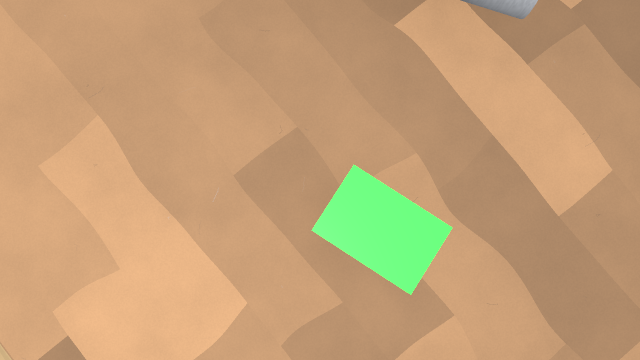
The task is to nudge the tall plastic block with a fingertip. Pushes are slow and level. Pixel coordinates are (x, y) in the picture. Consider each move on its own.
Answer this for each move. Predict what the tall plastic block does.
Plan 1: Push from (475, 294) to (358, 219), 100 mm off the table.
It starts to tip over.
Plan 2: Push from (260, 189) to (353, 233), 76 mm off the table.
It starts to tip over.
